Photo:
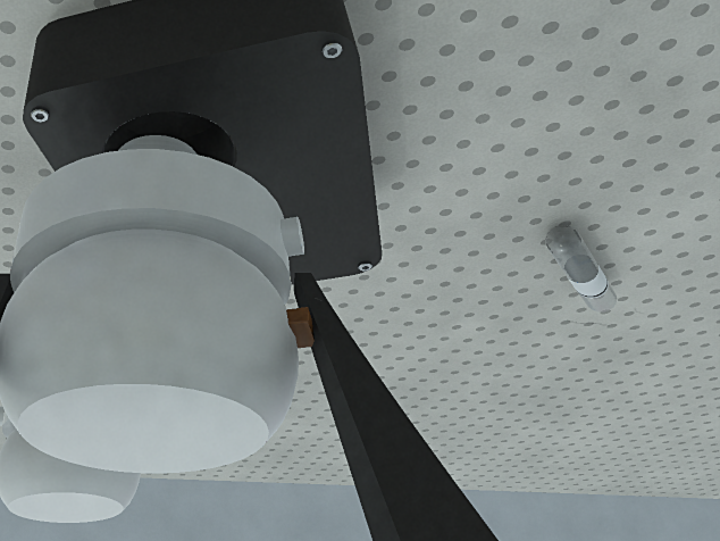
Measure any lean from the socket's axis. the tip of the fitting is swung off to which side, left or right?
right

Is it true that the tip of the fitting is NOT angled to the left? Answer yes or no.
yes

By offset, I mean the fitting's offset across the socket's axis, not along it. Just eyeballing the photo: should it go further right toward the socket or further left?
It should go further right.

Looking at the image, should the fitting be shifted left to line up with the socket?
No

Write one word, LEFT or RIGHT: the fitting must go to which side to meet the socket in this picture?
RIGHT

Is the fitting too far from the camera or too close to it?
Too close to the camera, by 1.8 mm.

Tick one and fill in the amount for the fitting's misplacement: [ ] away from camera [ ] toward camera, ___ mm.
Toward camera, 1.8 mm

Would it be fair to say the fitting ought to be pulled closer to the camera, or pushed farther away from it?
pushed
